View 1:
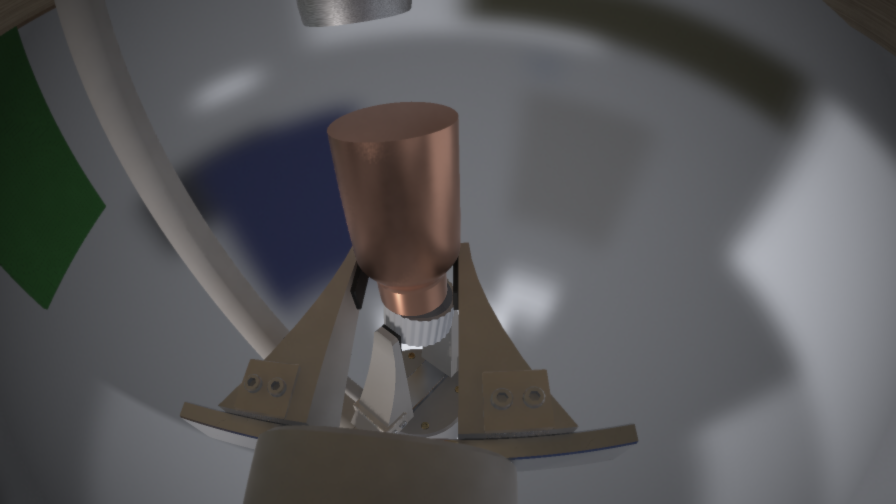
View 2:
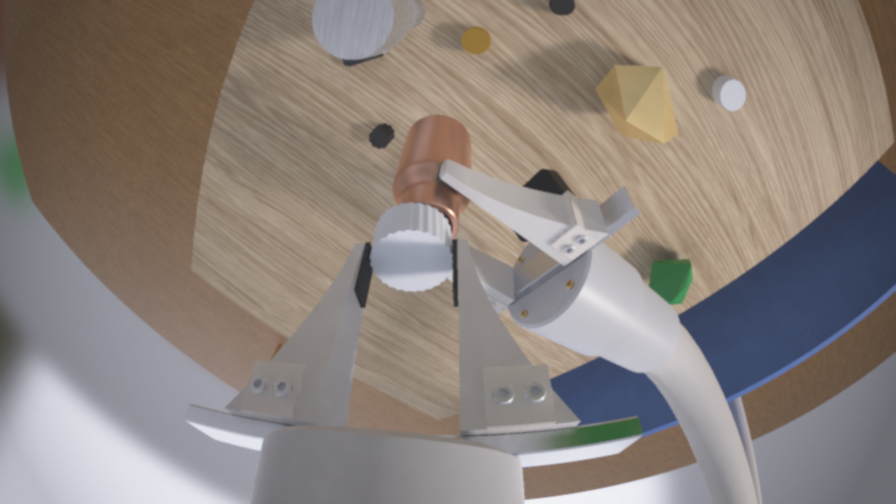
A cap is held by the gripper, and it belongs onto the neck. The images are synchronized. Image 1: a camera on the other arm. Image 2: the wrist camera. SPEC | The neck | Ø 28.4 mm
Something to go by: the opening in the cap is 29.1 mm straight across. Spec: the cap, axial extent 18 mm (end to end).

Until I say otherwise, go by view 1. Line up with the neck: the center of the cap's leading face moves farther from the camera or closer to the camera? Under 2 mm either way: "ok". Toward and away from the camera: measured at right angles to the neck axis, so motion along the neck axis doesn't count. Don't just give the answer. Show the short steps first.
View 1: leading end at (420, 293), neck at (413, 291)
View 2: leading end at (413, 234), neck at (427, 226)
Let g be the gap along the axis, d the offset away from view 1's camera, and s the offset to the right in view 1
s ≈ 2.7 mm
In view 1 it looks 1.2 mm out along the axis: 0.7 g - 0.71 d + 0.01 s = 1.2
In view 2 it looks -5.5 mm across the axis (right is positive): -0.81 d - 0.59 s = -5.5
Solving: g = 6.6 mm, d = 4.8 mm
Answer: Closer

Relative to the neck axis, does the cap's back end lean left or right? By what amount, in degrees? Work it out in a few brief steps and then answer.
Leading end at (420, 293)
10 mm back along its center line: (418, 307)
If it were straight, that would be at (422, 307)
The difference has a component of 3.3 px left
At about 2.15 px/mm, that's 3.3 / 2.15 = 1.5 mm
Its back end leans asin(1.5 / 10) = 9° that way, so its leading end points right
Answer: 9 deg left
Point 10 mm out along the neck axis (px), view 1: (416, 306)
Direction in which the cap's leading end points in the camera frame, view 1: [0.12, -0.77, -0.62]
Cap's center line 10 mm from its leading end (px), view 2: (412, 249)
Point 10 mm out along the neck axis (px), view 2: (424, 242)
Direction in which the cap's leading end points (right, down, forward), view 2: [-0.05, -0.65, 0.75]
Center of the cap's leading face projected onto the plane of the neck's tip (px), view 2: (414, 223)
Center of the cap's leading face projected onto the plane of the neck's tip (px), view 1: (418, 282)

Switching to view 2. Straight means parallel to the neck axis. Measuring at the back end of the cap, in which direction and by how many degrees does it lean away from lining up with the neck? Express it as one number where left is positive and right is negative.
-4°

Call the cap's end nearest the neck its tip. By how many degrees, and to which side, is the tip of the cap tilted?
4° to the left
